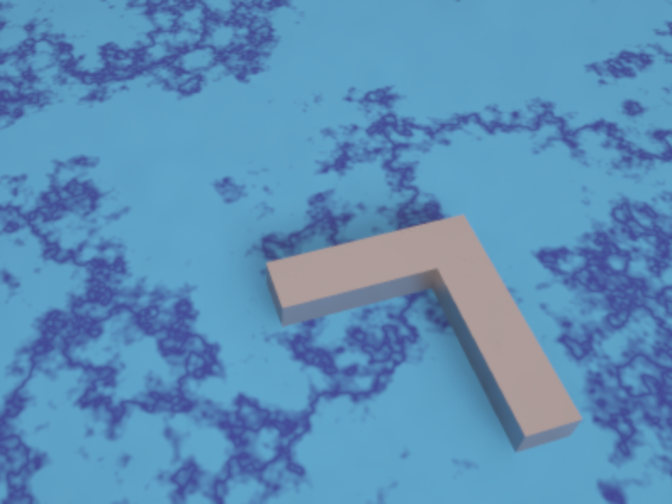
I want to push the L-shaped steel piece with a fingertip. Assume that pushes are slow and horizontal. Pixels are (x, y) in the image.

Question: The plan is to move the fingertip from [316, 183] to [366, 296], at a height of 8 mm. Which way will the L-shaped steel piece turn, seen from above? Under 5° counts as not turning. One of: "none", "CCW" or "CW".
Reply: CCW
